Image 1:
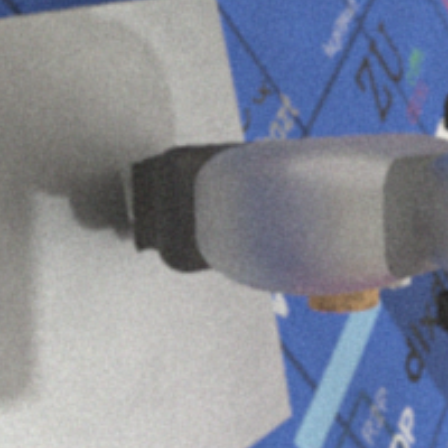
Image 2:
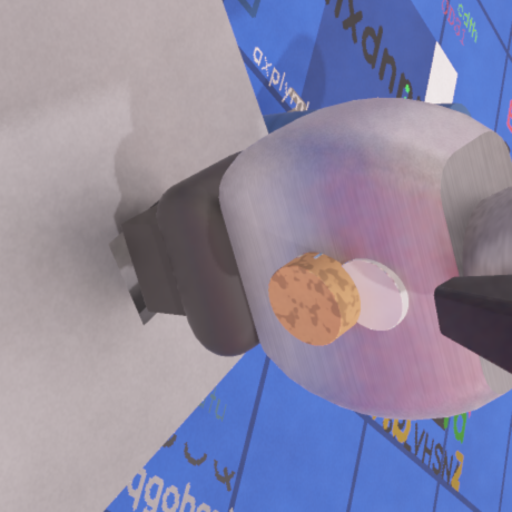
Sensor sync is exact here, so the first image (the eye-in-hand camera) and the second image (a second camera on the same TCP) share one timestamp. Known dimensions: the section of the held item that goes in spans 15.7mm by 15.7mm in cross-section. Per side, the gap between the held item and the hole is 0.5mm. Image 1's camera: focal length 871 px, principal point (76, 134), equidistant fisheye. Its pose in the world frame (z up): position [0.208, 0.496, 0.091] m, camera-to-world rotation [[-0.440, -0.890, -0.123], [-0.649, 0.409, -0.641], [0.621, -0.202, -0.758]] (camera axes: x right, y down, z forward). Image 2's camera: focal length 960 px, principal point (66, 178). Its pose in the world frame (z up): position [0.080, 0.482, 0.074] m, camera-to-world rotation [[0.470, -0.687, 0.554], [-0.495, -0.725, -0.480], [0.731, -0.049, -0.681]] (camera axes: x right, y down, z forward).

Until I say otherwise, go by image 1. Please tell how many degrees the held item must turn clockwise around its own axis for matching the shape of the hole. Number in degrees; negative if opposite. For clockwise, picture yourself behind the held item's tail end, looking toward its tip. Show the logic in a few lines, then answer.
Across its tip, its midline runs from (160, 162) to (163, 241)
Matched to the hole, that would run from (155, 162) to (168, 239)
So it's rolled about 10° clockwise
=> -10
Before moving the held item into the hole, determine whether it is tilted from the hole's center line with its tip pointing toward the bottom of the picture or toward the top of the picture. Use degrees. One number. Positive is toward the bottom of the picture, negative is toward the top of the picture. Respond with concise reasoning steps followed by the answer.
Tip at (162, 201)
50 mm back along its center line: (390, 209)
If it were straight, that would be at (401, 190)
The difference has a component of 18.4 px toward the bottom of the picture
At about 6.74 px/mm, that's 18.4 / 6.74 = 2.7 mm
Its tail end leans asin(2.7 / 50) = 3° that way, so its tip points toward the top of the picture
=> -3
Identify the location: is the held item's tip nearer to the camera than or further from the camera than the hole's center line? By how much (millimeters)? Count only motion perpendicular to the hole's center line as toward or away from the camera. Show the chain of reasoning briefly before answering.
Image 1: tip at (162, 201), hole at (158, 199)
Image 2: tip at (164, 249), hole at (156, 258)
Let g be the gap along the axis, d the offset away from image 1's camera, and s the offset downward in image 1
s ≈ 0.5 mm
In image 1 it looks 0.7 mm out along the axis: 0.72 g + 0.69 d = 0.7
In image 2 it looks -1.6 mm across the axis (down is positive): 0.91 d + 0.42 s = -1.6
Solving: g = 2.9 mm, d = -2.0 mm
=> 2.0 mm nearer
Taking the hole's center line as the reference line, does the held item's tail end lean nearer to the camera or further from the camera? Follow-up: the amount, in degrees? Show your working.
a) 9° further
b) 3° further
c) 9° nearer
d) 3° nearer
If it were straight, the held item would be seen about 46° from end-on
It's seen about 43° from end-on
Its tail end leans 46 - 43 = 3° nearer to the camera, so its tip points further from the camera
=> d
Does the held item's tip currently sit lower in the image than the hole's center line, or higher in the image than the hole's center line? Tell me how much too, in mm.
0.5 mm lower
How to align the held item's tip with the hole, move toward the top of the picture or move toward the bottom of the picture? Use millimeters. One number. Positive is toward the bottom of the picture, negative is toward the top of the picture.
-0.5
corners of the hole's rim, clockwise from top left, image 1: (119, 166), (178, 147), (194, 229), (137, 253)
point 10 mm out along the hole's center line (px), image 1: (197, 197)
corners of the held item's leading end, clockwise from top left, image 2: (120, 225), (181, 192), (205, 271), (146, 308)
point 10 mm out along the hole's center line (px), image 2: (200, 262)
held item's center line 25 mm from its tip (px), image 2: (279, 253)
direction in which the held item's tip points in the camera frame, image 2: [-0.60, 0.03, 0.80]
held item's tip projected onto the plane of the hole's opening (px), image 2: (152, 247)
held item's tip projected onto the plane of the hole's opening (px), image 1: (151, 202)
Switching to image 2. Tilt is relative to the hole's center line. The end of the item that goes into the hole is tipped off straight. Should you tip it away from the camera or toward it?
toward
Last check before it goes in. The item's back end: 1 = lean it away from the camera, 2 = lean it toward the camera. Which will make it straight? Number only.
1
